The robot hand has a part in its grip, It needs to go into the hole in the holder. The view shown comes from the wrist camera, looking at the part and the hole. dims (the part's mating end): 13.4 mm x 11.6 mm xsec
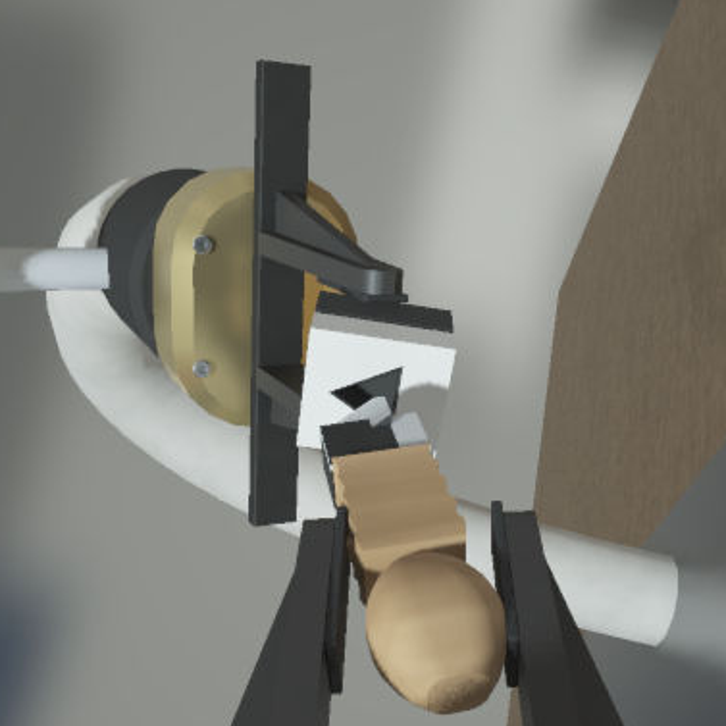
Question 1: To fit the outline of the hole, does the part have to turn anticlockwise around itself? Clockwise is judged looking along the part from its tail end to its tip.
no
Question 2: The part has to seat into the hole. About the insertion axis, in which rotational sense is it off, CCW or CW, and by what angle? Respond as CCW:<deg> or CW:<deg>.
CCW:11.3
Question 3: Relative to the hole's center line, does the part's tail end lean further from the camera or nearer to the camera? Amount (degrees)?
further, 1.8°
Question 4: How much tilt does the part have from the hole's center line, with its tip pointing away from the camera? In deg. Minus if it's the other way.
-1.8
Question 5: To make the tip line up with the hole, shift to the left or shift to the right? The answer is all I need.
right
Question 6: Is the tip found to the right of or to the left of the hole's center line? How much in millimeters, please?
left, 2.0 mm
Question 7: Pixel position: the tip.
(362, 419)
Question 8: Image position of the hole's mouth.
(374, 398)
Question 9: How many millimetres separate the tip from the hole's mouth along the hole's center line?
9.9 mm
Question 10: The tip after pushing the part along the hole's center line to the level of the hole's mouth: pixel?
(364, 397)
